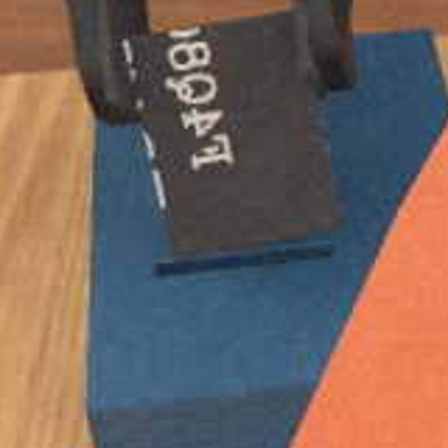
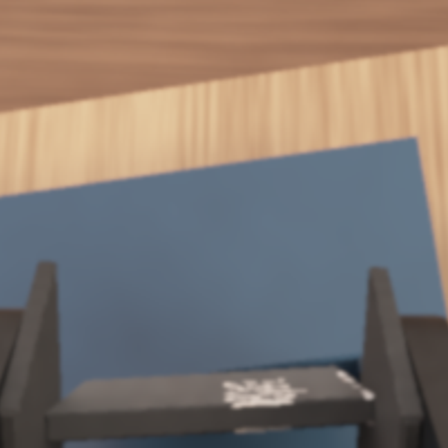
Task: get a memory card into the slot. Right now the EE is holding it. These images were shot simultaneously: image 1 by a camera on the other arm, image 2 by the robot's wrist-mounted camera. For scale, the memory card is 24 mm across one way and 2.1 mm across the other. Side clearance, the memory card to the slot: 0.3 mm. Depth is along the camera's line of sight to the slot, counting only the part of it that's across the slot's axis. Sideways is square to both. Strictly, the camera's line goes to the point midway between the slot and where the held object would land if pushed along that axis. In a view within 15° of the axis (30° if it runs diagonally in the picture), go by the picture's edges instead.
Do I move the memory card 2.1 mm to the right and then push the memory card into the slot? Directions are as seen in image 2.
Not yet. Tilt the memory card's tail end 24° away from the viewer, pivoting on its leading end. Roll it 3° anticlockwise, as seen from its tail end. Then make that move, and push it straight in.
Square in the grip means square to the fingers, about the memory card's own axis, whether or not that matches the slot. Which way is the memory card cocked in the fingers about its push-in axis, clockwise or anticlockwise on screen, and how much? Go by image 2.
anticlockwise, 4°
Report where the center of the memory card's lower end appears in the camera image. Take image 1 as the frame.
[258, 241]
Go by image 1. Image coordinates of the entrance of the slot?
[245, 258]
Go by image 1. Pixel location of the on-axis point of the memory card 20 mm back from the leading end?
[230, 108]
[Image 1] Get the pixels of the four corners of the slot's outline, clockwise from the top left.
[157, 262], [331, 242], [333, 255], [157, 275]
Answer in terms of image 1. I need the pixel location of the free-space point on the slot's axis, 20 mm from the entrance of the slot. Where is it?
[234, 150]
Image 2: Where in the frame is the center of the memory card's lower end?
[210, 384]
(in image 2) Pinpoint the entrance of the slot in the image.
[235, 385]
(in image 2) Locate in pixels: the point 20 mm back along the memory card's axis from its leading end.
[210, 403]
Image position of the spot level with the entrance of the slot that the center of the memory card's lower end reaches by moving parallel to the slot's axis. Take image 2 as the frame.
[214, 392]
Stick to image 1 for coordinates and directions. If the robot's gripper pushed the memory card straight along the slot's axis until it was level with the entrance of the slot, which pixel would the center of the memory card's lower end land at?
[260, 255]
